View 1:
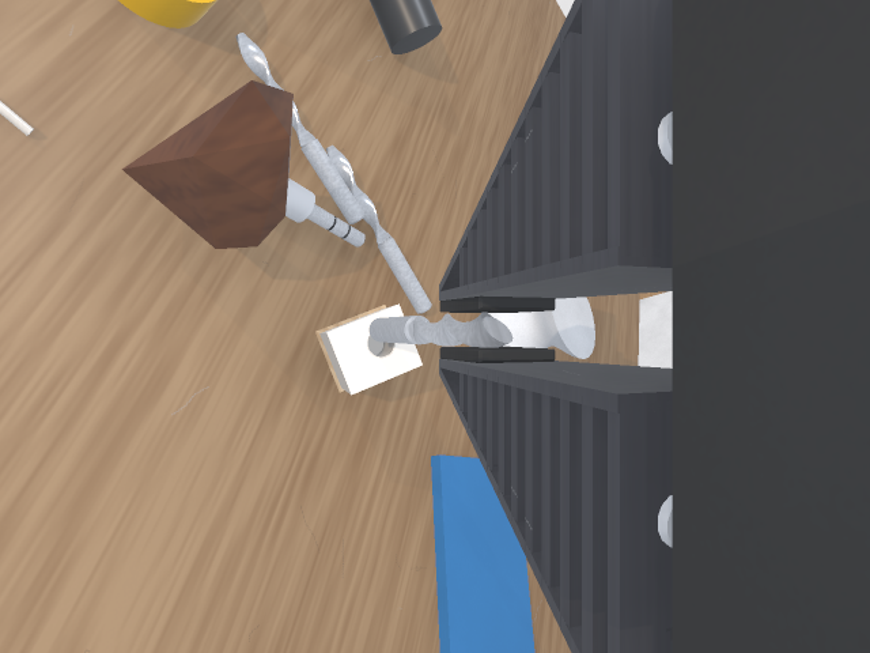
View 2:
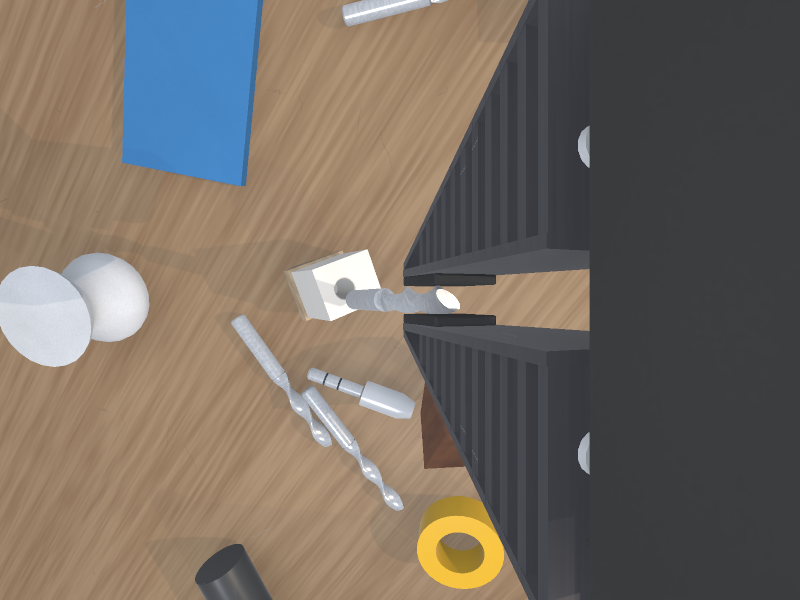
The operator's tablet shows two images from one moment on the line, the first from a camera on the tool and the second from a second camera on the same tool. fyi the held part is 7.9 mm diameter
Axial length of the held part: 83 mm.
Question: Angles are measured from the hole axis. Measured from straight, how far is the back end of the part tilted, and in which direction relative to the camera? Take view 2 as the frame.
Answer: 7°, toward the camera
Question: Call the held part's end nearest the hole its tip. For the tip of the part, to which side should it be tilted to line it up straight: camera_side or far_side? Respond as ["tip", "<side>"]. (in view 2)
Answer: ["tip", "camera_side"]
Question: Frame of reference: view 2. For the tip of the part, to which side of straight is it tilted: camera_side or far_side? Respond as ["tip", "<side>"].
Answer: ["tip", "far_side"]
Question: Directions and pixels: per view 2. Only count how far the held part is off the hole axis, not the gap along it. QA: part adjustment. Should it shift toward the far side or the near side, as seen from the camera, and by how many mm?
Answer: Near side, 1.6 mm
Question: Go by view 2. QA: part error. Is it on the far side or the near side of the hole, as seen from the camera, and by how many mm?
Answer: Far side, 1.6 mm
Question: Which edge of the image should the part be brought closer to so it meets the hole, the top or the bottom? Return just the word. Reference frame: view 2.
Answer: top
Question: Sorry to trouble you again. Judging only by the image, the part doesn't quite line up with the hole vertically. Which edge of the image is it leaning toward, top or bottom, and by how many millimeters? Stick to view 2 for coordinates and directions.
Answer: Bottom, 4.6 mm
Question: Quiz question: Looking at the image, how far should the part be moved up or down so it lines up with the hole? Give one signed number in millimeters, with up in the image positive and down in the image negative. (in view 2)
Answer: +4.6 mm
